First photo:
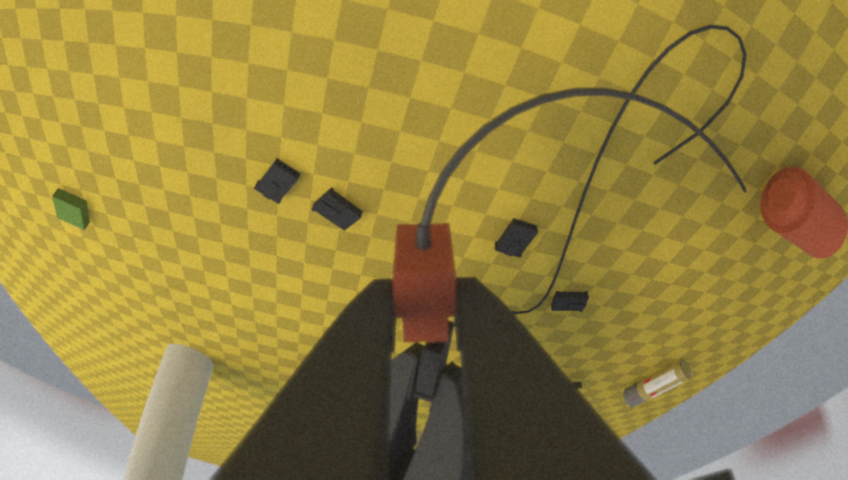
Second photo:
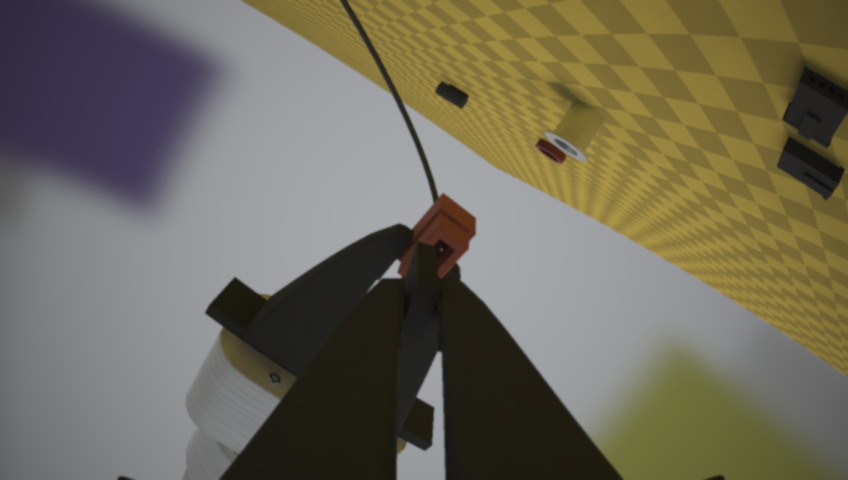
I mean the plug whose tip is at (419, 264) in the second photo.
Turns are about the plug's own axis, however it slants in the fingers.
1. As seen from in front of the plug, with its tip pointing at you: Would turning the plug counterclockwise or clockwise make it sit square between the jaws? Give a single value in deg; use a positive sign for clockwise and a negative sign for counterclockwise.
17
